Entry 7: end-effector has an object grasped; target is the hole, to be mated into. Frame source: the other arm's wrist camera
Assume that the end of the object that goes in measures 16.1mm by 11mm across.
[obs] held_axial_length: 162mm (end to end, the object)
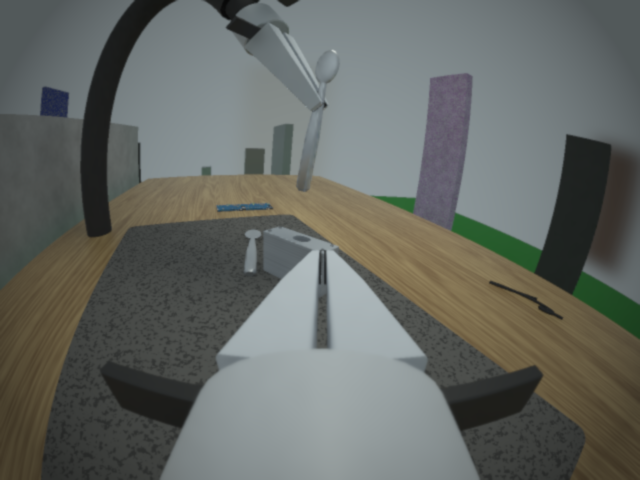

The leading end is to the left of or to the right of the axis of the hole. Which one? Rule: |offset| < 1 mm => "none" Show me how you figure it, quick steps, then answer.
Leading end at (302, 190), hole at (301, 238)
Gap along the axis ≈ 53.6 mm
Pushed straight in, it lands at (299, 236)
Its miss has a component of 2.7 px left
Scale that way ≈ 0.87 px/mm
Offset = 2.7 / 0.87 = 3.1 mm
Answer: Left

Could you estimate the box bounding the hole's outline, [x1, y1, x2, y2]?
[292, 235, 310, 242]

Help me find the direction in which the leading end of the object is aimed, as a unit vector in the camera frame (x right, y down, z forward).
[-0.19, 0.92, 0.34]

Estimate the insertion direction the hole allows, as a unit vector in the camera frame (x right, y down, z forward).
[-0.09, 0.93, 0.36]

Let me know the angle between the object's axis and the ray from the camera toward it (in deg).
80 degrees

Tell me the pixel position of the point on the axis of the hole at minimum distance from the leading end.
(304, 192)
